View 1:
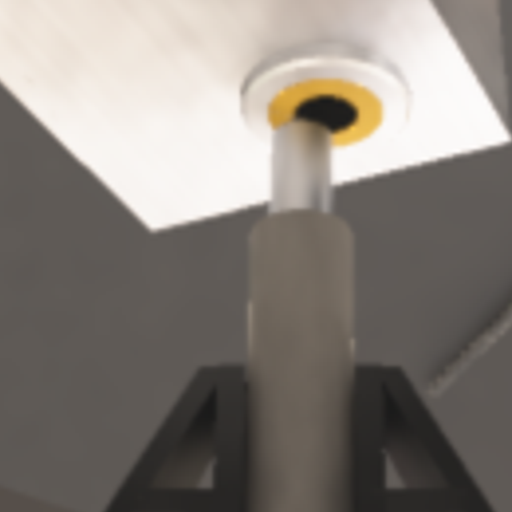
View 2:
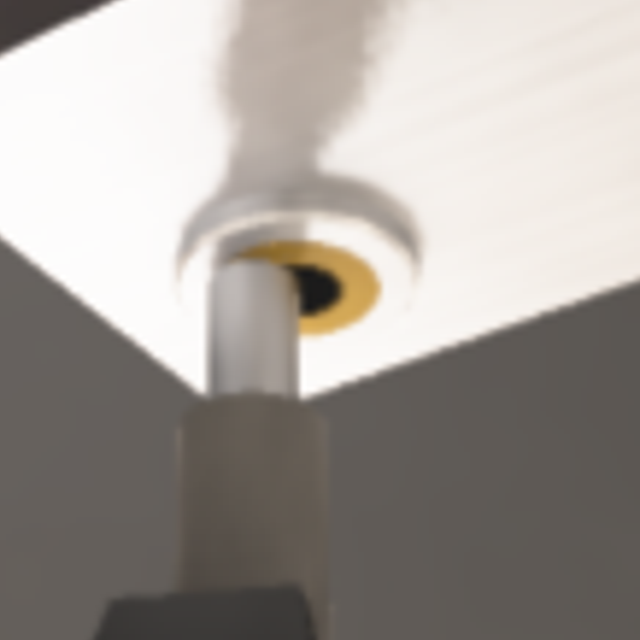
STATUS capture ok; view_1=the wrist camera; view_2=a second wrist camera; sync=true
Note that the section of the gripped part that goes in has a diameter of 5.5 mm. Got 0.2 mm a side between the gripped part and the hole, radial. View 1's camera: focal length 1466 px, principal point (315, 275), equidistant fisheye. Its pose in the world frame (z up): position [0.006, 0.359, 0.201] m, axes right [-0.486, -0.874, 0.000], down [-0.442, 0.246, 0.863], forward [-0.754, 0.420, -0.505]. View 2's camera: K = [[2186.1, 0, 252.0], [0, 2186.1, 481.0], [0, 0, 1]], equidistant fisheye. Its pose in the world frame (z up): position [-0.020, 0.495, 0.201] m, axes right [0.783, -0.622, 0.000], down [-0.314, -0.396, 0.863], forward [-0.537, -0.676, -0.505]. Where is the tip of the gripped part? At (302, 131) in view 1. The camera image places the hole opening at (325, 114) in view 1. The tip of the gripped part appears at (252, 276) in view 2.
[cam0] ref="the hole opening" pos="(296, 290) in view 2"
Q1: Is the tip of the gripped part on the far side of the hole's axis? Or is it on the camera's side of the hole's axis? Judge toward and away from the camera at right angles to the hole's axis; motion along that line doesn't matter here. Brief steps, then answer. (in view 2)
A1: View 2: leading end at (252, 276), hole at (296, 290)
View 1: leading end at (302, 131), hole at (325, 114)
Let g be the gap along the axis, d the offset away from view 2's camera, and s the offset to the right in view 2
s ≈ -2.7 mm
In view 2 it looks -0.9 mm out along the axis: 0.82 g + 0.58 d + 0.01 s = -0.9
In view 1 it looks -2.1 mm across the axis (right is positive): 0.99 d + 0.16 s = -2.1
Solving: g = 0.1 mm, d = -1.7 mm
=> camera's side
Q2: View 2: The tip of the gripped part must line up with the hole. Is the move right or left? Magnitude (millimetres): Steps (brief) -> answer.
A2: Leading end at (252, 276), hole at (296, 290)
Gap along the axis ≈ 0.2 mm
Pushed straight in, it lands at (252, 274)
Its miss has a component of 44.1 px left
Scale that way ≈ 16.51 px/mm
Offset = 44.1 / 16.51 = 2.7 mm
=> 2.7 mm right
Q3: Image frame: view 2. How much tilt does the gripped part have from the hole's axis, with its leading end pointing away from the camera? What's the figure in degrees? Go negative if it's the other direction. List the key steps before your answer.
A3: Leading end at (252, 276)
20 mm back along its center line: (252, 570)
If it were straight, that would be at (252, 570)
The difference has a component of 0.0 px towards the camera
At about 8.48 px/mm, that's 0.0 / 8.48 = 0.0 mm
Its rear end leans asin(0.0 / 20) = 0° that way
=> 0
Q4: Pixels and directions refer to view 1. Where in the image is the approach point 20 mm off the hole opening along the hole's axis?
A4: (326, 313)
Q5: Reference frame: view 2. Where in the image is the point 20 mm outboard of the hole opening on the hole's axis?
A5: (300, 581)
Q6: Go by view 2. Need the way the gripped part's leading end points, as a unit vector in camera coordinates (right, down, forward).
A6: [0.00, -0.86, 0.51]
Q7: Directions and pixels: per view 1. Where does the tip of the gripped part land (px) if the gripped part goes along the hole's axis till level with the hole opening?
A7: (302, 130)
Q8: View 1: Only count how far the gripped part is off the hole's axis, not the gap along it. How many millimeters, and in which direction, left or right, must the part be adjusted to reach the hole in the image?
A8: 2.1 mm, right
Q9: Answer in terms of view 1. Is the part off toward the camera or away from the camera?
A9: away from the camera
